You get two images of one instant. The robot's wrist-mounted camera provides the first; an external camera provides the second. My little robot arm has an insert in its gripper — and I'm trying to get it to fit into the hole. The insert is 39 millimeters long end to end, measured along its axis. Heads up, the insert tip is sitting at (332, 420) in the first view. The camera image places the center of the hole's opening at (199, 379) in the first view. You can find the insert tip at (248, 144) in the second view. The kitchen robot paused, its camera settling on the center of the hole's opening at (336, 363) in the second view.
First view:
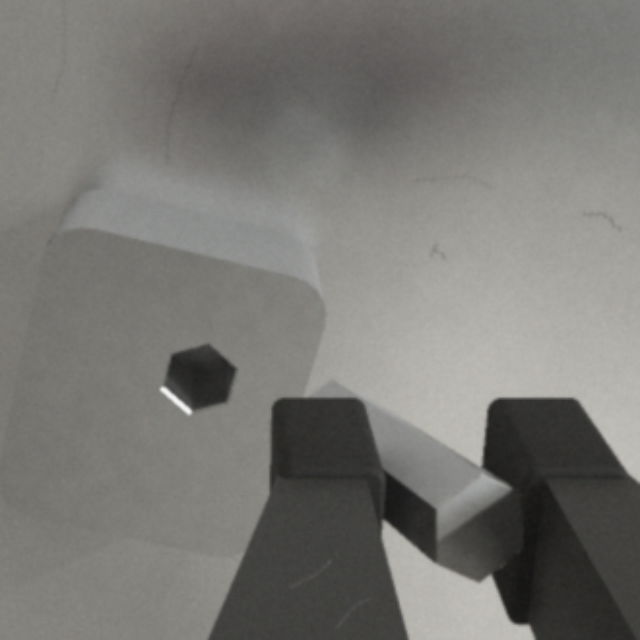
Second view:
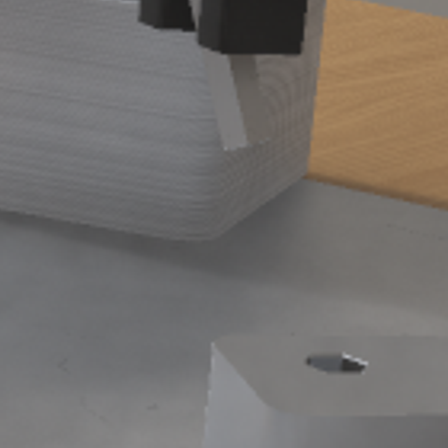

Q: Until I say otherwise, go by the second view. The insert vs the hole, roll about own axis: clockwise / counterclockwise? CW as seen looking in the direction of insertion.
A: Counterclockwise

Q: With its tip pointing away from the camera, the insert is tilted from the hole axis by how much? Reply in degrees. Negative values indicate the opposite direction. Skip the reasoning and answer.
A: -8

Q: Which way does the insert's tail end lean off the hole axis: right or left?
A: Left

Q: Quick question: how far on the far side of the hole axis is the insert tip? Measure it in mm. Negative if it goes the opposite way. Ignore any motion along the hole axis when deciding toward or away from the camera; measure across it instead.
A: 8

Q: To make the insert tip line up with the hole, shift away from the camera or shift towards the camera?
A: Towards
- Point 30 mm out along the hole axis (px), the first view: (193, 468)
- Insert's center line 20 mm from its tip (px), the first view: (398, 468)
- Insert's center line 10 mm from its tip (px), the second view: (237, 94)
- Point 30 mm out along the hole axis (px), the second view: (352, 220)
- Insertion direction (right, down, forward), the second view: [-0.11, 0.92, 0.37]
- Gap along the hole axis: 41 mm
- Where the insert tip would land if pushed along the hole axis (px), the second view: (229, 339)
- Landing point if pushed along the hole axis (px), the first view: (310, 304)

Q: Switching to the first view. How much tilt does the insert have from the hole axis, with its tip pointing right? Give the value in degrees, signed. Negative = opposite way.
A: -17

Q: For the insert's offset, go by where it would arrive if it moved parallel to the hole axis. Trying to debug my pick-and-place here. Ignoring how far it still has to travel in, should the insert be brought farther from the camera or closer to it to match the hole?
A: Farther
